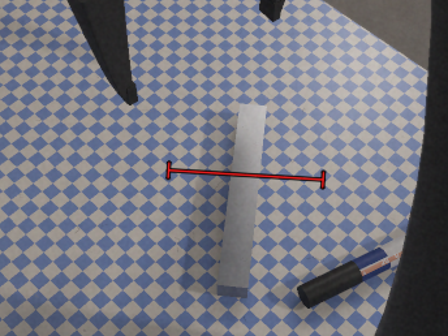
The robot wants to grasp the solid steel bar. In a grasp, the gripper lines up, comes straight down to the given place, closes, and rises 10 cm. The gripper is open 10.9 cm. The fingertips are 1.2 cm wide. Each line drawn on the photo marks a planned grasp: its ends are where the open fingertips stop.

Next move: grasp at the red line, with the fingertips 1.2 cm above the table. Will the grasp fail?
No.
